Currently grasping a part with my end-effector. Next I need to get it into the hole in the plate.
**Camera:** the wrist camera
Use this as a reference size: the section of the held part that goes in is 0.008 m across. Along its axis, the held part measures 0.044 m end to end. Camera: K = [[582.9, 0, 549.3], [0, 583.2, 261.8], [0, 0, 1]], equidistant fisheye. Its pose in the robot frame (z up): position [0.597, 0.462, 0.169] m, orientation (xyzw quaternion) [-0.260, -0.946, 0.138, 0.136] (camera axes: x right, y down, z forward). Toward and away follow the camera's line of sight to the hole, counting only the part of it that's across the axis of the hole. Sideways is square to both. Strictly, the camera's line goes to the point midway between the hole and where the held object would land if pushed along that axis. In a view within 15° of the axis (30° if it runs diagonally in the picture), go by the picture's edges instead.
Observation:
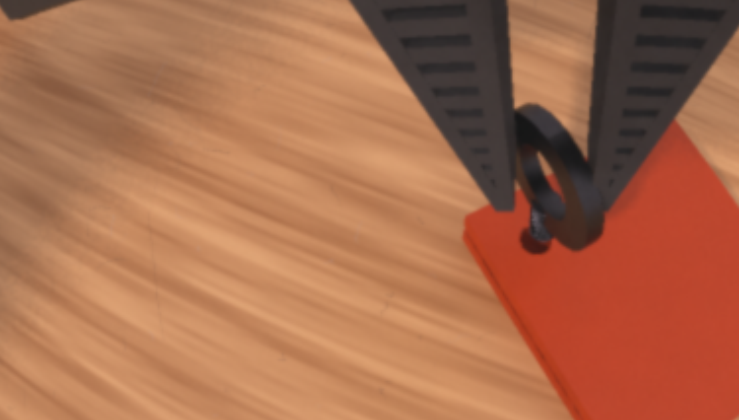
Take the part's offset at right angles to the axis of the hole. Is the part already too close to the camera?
Yes
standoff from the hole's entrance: 11.4 mm

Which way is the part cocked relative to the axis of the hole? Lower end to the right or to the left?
right
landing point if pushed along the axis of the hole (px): (536, 244)

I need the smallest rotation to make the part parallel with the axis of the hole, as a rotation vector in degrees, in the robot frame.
[-6, -4, 0]
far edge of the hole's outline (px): (542, 225)

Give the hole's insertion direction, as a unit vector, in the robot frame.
[0.00, 0.00, -1.00]
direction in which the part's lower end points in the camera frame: [-0.07, 0.38, 0.92]
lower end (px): (543, 228)
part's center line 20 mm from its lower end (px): (548, 191)
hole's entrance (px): (536, 239)

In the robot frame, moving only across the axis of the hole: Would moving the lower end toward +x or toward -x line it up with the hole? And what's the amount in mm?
0.9 mm -x
